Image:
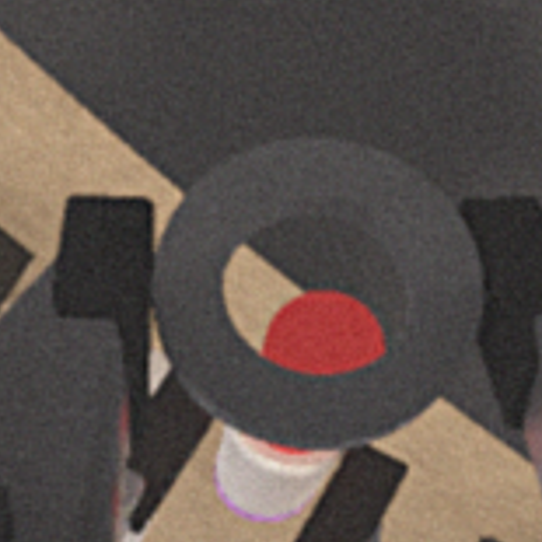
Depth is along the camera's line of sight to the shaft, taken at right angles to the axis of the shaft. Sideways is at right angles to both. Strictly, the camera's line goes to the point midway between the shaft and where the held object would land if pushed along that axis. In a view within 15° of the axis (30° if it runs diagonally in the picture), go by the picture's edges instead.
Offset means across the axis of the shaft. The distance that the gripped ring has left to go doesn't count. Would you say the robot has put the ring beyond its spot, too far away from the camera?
No
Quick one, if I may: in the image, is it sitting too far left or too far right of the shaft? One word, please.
left
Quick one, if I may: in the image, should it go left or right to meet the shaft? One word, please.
right
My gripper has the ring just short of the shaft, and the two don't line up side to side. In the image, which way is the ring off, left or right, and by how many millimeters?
Left, 3.0 mm
